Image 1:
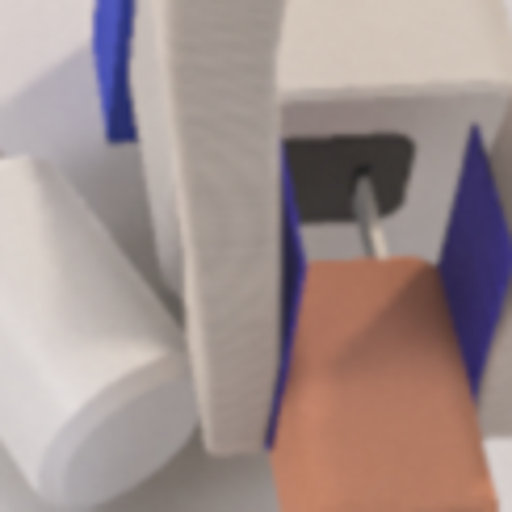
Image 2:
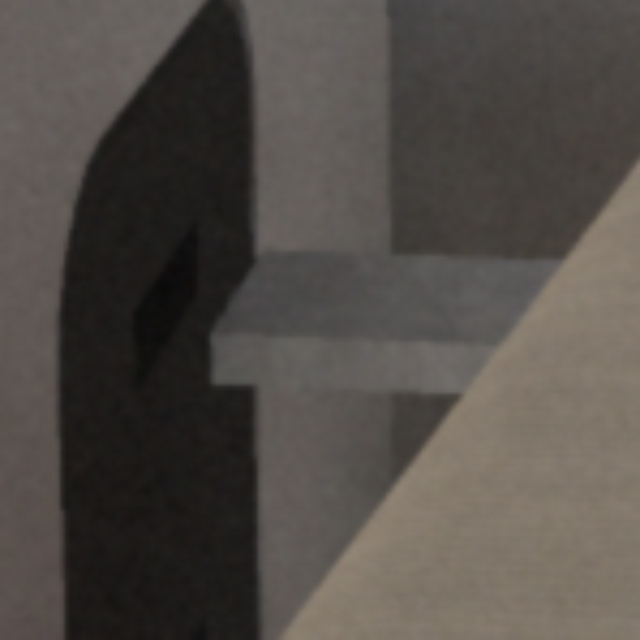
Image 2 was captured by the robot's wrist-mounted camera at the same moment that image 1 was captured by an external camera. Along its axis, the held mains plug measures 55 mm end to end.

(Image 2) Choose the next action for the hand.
It's lined up and straight, so push it straight in.
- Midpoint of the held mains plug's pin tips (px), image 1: [317, 191]
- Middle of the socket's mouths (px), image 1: [317, 181]
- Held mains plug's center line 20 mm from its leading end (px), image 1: [344, 313]
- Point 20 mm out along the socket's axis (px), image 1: [343, 302]
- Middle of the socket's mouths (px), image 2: [171, 507]
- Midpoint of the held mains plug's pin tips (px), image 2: [230, 519]
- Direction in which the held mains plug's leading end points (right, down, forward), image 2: [-1.00, -0.03, 0.02]
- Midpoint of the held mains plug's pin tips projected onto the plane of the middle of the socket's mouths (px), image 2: [172, 516]
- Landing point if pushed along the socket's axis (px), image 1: [314, 182]
